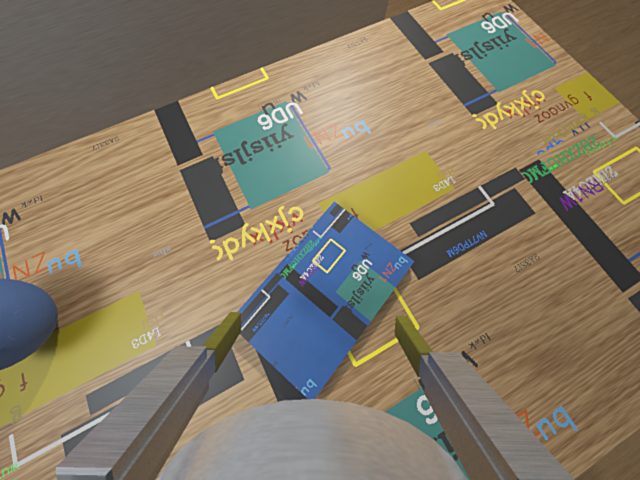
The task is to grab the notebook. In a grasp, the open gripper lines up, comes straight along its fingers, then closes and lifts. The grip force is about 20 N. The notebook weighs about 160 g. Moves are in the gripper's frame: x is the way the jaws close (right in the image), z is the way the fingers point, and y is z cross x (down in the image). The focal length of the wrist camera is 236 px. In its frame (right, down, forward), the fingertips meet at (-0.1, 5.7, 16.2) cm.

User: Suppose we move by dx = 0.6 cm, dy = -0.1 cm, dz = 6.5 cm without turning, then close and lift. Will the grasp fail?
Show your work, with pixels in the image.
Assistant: Open fingertips: (269, 285) and (379, 288)
Their height above the table: 0.7 cm
Way in: a finger hits the notebook at (266, 297).
Answer: Yes

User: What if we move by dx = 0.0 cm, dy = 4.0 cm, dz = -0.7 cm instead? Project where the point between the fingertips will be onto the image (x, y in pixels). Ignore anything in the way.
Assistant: (316, 382)

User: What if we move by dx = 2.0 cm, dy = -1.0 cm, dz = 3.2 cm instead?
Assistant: (343, 292)
